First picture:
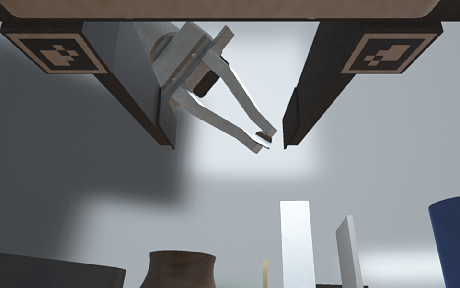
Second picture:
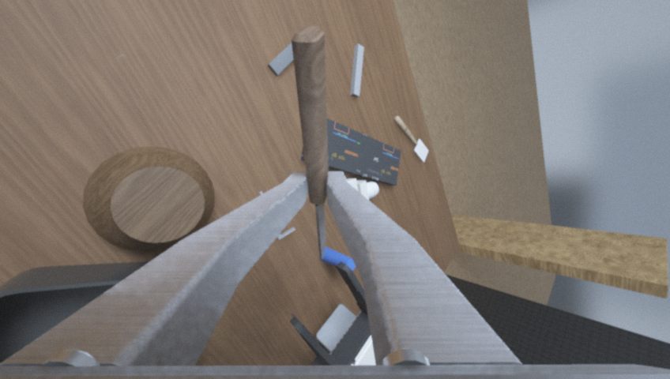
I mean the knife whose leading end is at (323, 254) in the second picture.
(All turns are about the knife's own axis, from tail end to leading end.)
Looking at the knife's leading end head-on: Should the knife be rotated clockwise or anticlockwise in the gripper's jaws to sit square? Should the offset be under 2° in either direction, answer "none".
clockwise

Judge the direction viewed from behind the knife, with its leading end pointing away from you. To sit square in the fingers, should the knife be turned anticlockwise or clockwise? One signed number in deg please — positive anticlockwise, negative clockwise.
11
